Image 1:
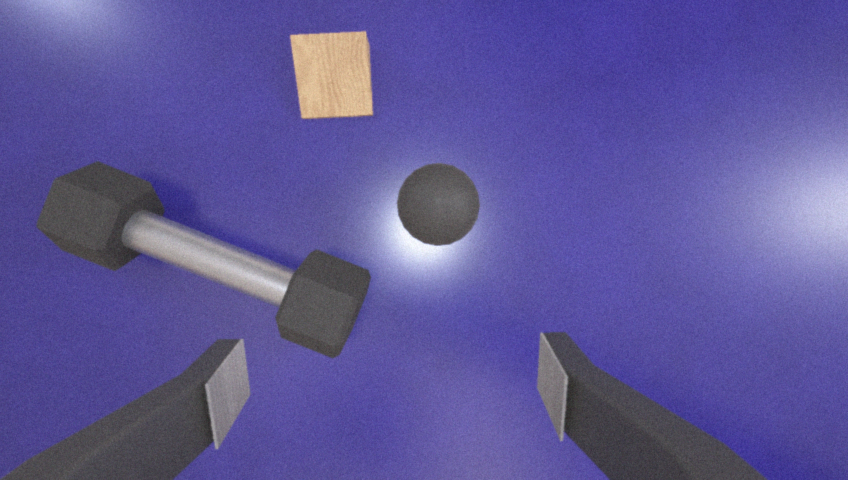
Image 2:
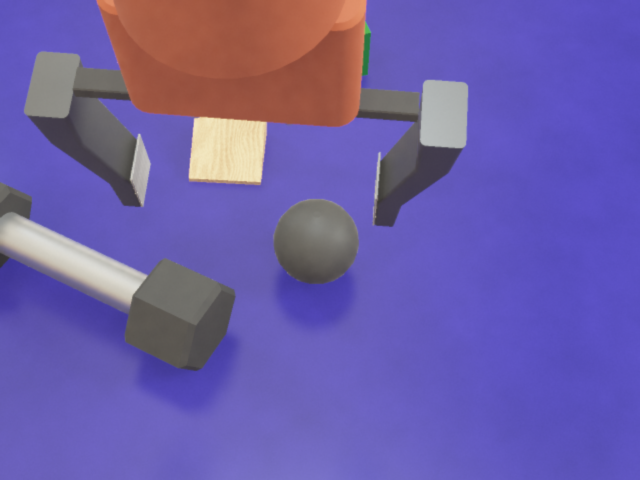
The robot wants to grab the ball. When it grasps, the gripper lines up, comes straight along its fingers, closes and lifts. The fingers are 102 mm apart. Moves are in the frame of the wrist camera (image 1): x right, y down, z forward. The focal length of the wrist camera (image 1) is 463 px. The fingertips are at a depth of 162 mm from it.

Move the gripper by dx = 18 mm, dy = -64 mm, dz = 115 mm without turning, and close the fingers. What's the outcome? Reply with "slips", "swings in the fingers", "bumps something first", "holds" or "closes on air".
holds

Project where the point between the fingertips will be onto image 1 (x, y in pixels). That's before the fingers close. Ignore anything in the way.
[436, 204]

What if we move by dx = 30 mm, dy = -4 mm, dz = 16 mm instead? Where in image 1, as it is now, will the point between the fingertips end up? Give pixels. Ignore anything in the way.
[475, 342]

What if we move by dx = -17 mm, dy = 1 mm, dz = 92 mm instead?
[373, 319]

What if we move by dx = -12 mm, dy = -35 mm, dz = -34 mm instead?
[342, 269]

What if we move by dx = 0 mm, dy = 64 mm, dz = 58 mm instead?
[401, 465]
